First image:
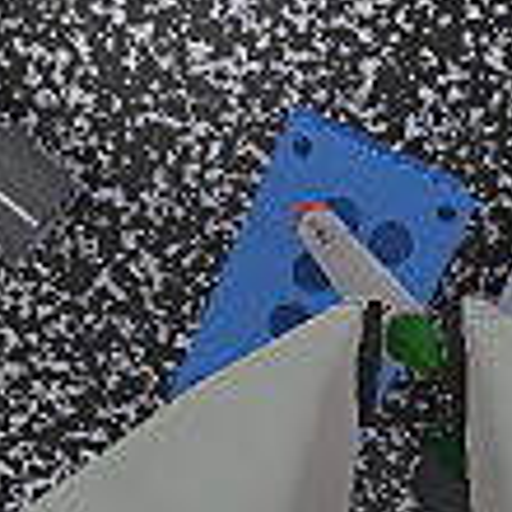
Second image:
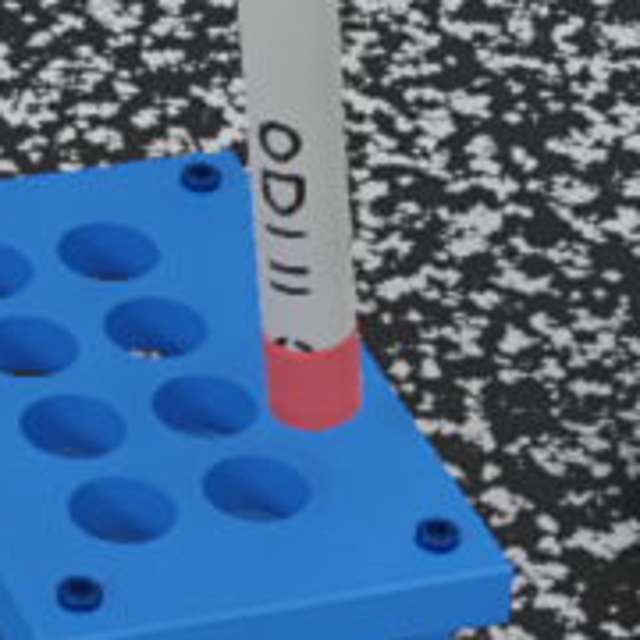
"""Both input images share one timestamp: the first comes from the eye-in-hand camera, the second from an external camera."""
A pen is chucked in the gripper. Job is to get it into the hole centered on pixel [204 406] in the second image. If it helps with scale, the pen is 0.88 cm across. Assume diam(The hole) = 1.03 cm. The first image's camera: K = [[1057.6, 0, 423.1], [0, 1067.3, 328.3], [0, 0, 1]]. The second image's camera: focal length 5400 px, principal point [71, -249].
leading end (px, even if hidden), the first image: [311, 219]
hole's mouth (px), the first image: [313, 272]
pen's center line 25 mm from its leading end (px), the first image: [331, 244]
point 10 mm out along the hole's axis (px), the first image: [312, 282]
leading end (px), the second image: [314, 406]
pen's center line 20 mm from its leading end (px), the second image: [303, 244]
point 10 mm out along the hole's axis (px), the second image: [214, 320]
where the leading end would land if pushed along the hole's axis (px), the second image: [307, 471]
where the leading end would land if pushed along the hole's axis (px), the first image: [312, 213]

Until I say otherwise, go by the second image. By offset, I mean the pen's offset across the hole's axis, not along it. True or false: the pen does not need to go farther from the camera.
False

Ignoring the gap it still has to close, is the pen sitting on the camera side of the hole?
Yes

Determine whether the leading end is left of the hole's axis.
no

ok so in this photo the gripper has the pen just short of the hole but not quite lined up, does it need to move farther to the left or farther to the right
farther to the left

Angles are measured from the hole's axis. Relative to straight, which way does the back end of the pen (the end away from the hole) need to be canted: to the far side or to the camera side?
Far side

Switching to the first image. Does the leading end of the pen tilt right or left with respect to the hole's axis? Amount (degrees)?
11° left
